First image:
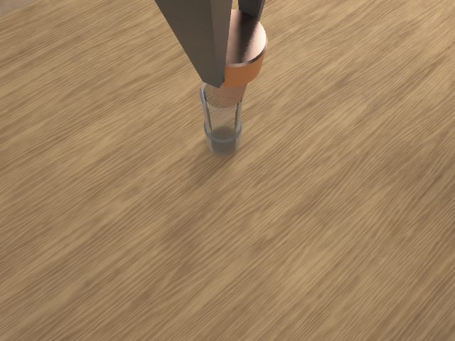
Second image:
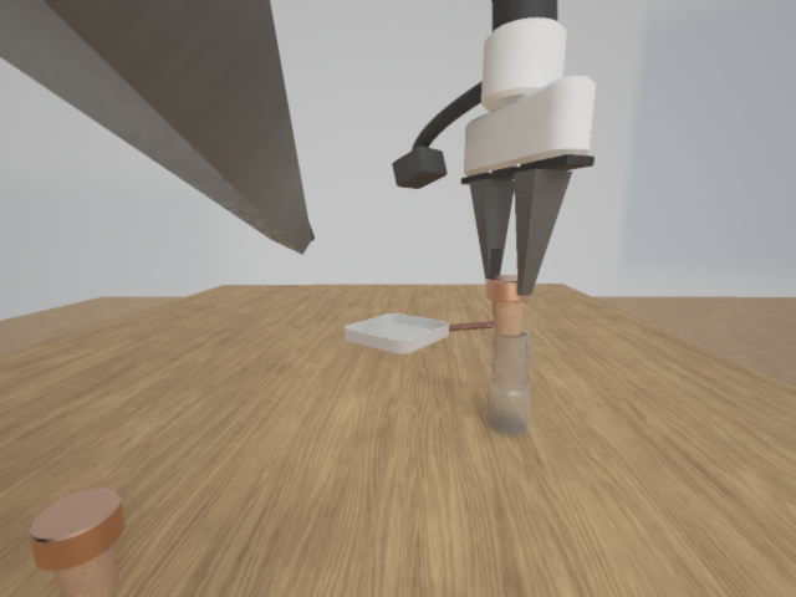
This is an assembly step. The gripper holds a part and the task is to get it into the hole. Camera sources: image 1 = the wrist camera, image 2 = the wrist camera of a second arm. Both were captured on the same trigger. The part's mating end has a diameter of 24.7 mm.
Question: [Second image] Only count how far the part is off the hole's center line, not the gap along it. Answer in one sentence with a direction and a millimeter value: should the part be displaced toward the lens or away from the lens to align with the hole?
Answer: It should be displaced 4 mm away from the lens.
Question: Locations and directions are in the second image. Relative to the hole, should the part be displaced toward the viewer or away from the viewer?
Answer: Away from the viewer
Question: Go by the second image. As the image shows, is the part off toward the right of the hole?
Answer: No
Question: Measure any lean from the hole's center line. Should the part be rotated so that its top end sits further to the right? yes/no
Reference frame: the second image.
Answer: yes
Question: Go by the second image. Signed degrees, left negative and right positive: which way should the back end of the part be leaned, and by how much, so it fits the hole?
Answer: +2°
